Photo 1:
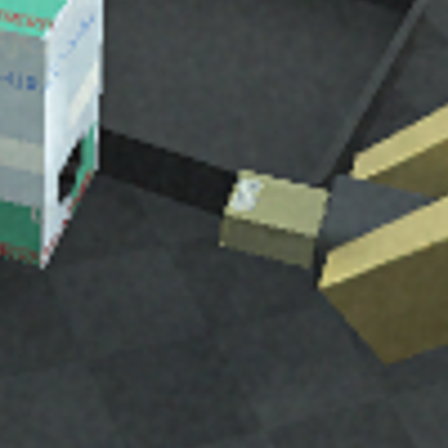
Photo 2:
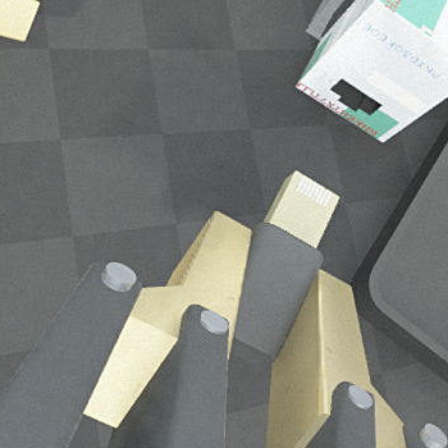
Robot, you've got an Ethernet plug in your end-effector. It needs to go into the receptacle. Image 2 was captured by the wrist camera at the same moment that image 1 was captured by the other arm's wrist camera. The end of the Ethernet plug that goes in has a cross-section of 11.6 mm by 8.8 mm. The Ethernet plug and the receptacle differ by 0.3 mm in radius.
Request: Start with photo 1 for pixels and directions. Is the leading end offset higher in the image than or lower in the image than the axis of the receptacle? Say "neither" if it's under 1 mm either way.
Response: neither
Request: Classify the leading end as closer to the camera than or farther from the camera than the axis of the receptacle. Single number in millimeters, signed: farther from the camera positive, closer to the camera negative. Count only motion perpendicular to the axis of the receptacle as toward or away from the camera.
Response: 0.0
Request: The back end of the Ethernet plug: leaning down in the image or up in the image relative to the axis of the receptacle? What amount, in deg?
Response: 0 degrees
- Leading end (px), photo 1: (230, 207)
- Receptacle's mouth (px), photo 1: (71, 168)
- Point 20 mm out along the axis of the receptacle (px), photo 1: (188, 196)
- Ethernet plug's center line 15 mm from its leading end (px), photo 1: (321, 229)
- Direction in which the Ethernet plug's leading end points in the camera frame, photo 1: [-0.93, -0.25, 0.26]
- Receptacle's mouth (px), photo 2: (356, 97)
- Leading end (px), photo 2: (312, 187)
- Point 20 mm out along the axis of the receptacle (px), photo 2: (324, 162)
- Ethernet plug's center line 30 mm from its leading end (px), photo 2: (254, 306)
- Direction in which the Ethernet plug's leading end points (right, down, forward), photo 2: [0.34, -0.80, 0.49]
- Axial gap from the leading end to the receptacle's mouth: 27.0 mm
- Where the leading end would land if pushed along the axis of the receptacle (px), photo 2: (356, 97)
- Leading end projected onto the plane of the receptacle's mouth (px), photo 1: (71, 168)
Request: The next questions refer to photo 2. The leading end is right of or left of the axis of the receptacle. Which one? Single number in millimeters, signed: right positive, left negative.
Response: 0.0
